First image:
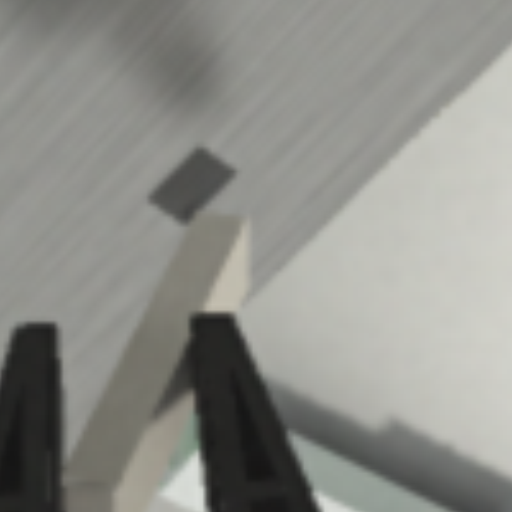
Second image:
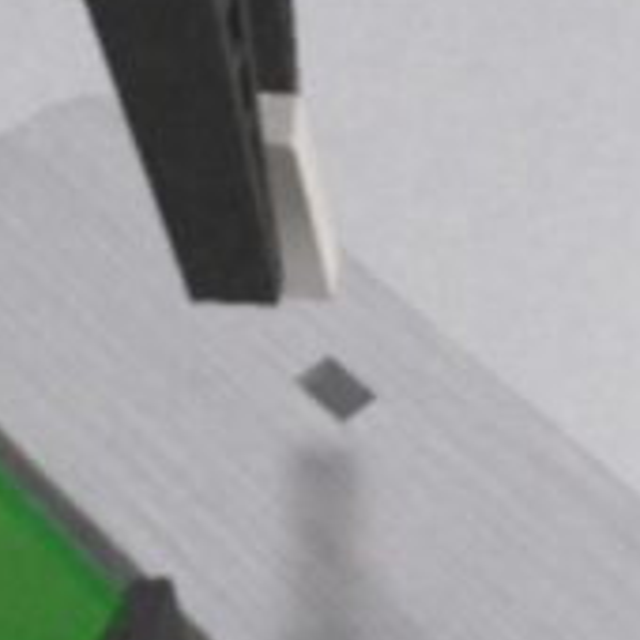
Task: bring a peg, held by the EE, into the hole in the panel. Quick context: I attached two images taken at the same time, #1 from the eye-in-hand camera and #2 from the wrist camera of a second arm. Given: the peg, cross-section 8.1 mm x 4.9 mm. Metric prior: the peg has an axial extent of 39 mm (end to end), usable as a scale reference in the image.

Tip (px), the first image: (224, 247)
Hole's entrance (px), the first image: (191, 185)
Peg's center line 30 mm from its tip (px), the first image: (126, 448)
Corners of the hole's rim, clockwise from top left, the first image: (198, 144), (237, 171), (184, 226), (146, 199)
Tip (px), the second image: (297, 277)
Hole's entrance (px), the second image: (335, 388)
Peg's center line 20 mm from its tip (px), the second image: (276, 204)
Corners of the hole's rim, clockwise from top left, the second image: (293, 380), (329, 354), (378, 397), (342, 423)
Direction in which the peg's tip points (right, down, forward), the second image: [-0.01, 0.24, 0.97]
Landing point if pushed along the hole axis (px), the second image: (311, 372)
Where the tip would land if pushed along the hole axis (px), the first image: (211, 159)
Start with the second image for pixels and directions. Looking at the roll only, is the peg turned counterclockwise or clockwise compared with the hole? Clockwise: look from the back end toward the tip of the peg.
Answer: Counterclockwise
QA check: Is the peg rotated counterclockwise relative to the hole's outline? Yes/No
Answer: Yes
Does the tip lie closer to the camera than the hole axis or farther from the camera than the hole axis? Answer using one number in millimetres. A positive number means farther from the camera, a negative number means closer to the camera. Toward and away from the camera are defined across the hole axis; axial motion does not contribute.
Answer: 2.7
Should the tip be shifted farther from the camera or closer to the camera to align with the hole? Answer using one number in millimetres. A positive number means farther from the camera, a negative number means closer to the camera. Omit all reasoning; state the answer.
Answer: -2.7
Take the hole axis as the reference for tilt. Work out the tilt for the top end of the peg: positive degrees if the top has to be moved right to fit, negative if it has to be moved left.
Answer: +3°
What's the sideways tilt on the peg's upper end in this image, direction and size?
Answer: Left, 3°
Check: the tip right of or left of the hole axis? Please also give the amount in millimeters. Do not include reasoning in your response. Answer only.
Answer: Left, 2.4 mm
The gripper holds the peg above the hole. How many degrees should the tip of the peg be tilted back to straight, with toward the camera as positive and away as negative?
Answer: +20°
